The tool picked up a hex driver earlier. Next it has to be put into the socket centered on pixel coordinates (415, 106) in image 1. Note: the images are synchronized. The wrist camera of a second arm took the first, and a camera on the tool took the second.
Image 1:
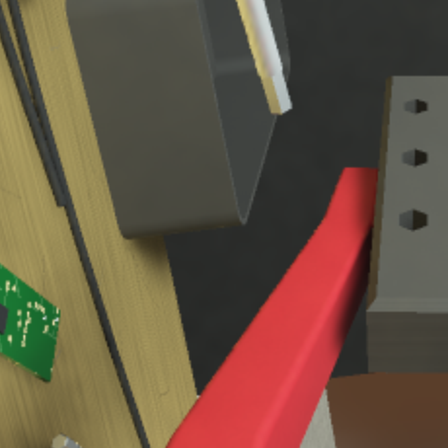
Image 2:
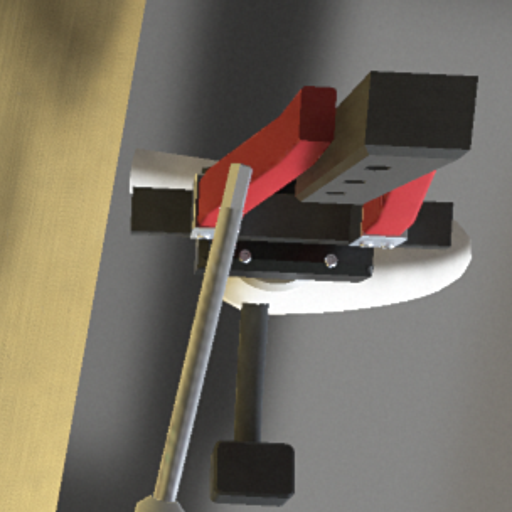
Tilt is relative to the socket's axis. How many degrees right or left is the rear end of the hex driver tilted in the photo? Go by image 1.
10° left.
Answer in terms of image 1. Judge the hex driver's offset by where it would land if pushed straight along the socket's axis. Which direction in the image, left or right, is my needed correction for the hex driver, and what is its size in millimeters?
Right, 31 mm
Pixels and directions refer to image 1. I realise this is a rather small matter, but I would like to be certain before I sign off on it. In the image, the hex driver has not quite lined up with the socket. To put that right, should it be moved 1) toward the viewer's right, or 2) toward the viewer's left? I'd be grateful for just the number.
1
